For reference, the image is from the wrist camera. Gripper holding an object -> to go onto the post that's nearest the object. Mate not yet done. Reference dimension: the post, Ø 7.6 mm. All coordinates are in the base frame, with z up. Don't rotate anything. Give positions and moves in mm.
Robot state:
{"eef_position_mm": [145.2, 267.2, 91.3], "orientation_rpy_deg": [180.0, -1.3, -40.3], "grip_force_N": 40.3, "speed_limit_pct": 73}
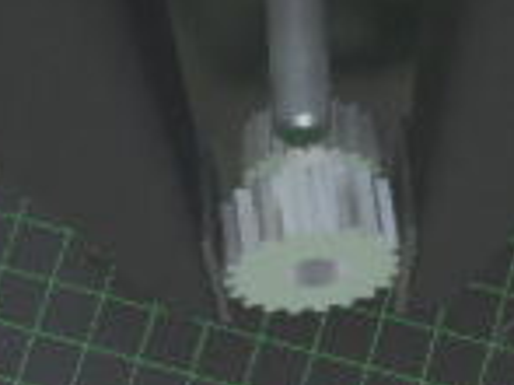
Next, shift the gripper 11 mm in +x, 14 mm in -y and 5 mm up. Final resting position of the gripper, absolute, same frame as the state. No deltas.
[156.2, 253.2, 96.3]
